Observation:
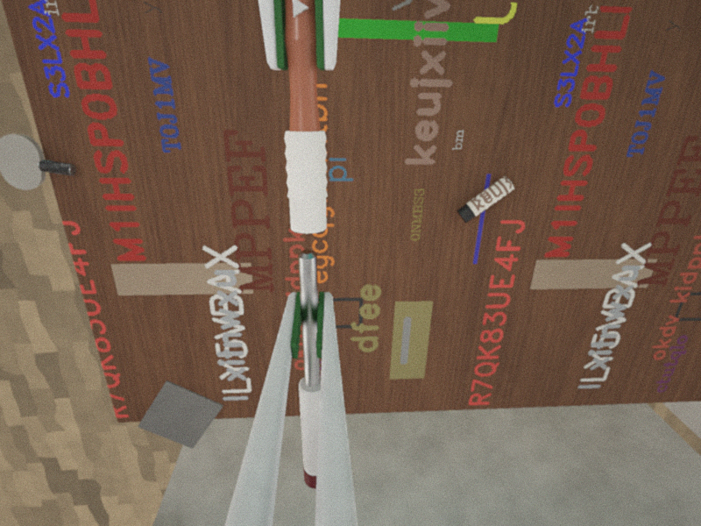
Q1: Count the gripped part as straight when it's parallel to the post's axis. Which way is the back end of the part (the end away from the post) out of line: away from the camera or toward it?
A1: Away from the camera
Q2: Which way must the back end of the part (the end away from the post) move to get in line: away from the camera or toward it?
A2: Toward it
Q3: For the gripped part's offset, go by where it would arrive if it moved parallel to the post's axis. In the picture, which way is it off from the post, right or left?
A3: right
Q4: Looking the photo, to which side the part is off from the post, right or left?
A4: Right
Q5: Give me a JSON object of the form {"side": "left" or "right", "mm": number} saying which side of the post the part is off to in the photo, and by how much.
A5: {"side": "right", "mm": 0.7}
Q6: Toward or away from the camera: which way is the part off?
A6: Away from the camera
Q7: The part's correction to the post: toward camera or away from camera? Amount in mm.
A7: Toward camera, 3.0 mm.
